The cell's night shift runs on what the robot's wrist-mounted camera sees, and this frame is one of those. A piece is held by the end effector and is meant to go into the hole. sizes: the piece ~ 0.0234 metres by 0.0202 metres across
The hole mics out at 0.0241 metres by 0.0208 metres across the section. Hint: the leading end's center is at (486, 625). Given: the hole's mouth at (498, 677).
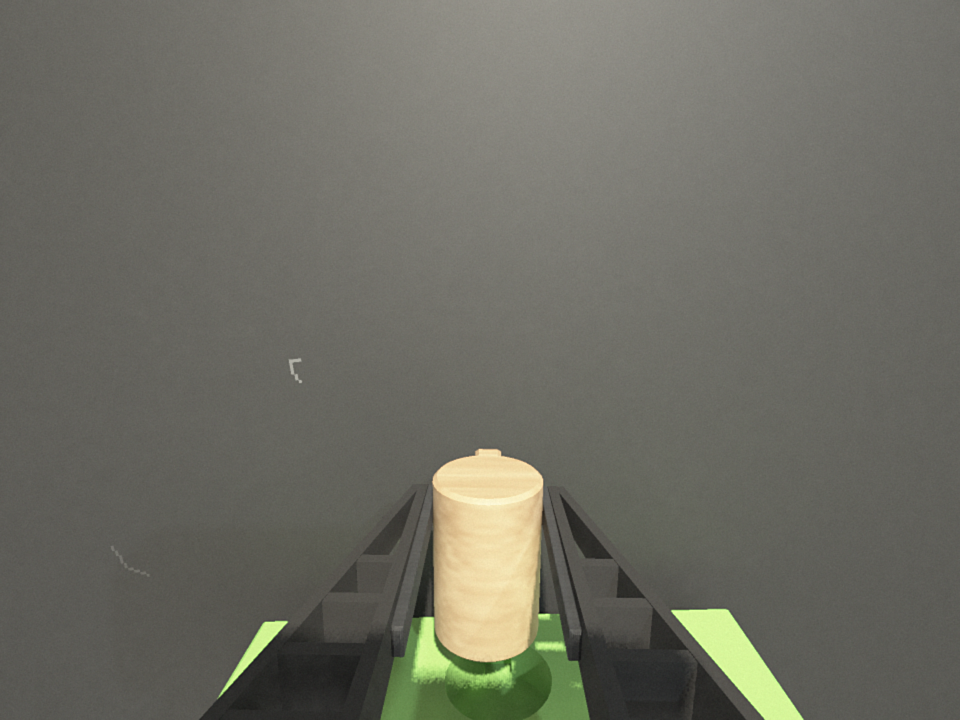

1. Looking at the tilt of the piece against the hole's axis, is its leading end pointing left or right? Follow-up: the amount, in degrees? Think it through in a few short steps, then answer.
Leading end at (486, 625)
30 mm back along its center line: (487, 482)
If it were straight, that would be at (480, 481)
The difference has a component of 7.4 px right
At about 5.44 px/mm, that's 7.4 / 5.44 = 1.4 mm
Its tail end leans asin(1.4 / 30) = 3° that way, so its leading end points left
Answer: Left, 3°
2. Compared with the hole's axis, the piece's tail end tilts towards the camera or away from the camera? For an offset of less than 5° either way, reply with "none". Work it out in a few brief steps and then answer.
Leading end at (486, 625)
30 mm back along its center line: (487, 482)
If it were straight, that would be at (480, 481)
The difference has a component of 0.8 px towards the camera
At about 2.31 px/mm, that's 0.8 / 2.31 = 0.3 mm
Its tail end leans asin(0.3 / 30) = 1° that way, so its leading end points away from the camera
Answer: none
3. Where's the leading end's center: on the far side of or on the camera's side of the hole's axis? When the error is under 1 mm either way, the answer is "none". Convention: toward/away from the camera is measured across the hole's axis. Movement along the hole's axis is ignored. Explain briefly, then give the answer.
Leading end at (486, 625), hole at (498, 677)
Gap along the axis ≈ 9.6 mm
Pushed straight in, it lands at (488, 667)
Its miss has a component of 10.2 px away from the camera
Scale that way ≈ 4.0 px/mm
Offset = 10.2 / 4.0 = 2.6 mm
Answer: Far side
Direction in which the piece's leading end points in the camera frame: [-0.01, 0.98, 0.21]
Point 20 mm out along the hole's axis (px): (494, 585)
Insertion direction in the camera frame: [0.04, 0.98, 0.19]
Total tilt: 3°
